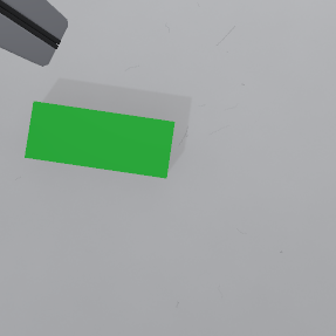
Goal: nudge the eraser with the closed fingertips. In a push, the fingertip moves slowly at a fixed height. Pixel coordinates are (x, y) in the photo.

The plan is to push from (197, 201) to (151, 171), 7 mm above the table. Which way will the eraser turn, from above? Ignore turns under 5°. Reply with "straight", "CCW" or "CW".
straight

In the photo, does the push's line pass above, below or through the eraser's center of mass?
Through it

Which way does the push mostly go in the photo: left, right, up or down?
left
